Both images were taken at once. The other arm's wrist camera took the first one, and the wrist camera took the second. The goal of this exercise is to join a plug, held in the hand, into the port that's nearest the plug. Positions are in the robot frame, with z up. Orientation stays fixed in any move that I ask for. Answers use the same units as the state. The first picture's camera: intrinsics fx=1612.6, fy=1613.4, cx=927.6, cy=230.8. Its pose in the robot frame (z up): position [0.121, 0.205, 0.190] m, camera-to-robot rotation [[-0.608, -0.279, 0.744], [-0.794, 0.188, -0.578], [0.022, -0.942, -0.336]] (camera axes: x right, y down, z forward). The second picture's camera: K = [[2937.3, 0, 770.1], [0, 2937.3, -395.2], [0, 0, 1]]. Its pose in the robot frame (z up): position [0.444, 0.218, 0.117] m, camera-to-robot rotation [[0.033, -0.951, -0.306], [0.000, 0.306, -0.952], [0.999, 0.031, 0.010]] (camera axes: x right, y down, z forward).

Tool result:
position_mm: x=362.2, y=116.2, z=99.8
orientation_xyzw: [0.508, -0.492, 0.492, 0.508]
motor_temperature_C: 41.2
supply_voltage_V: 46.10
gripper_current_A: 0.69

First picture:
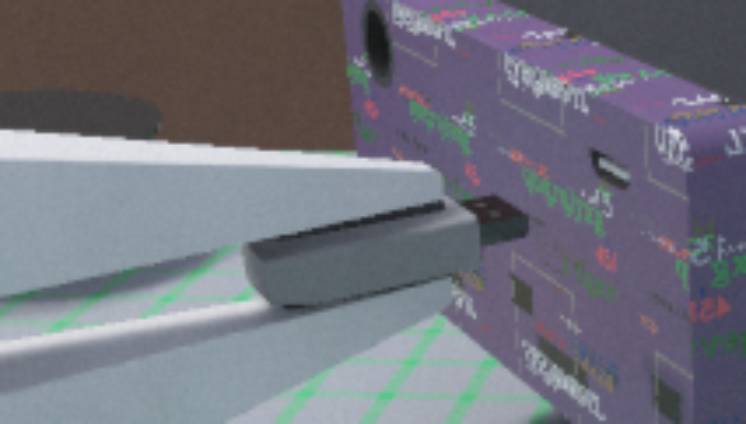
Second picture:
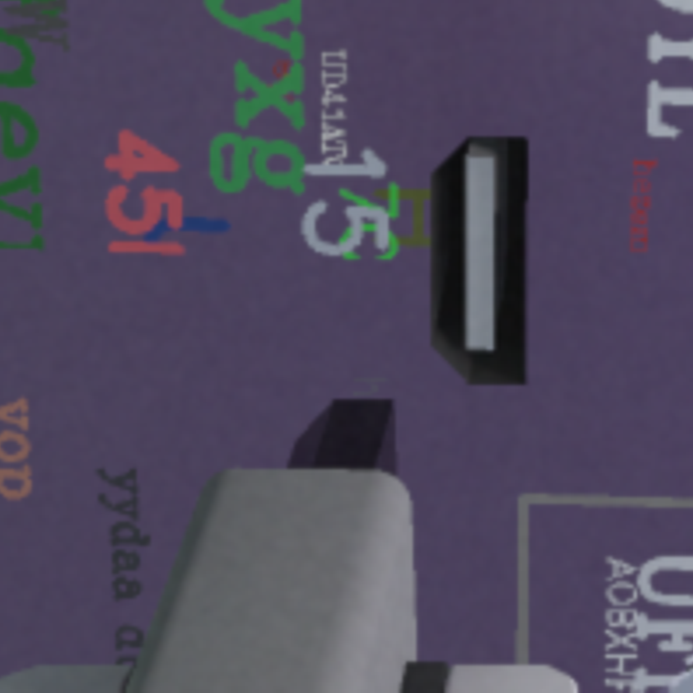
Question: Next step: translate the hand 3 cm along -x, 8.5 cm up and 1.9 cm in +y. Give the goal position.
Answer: x=332.2, y=135.2, z=184.8
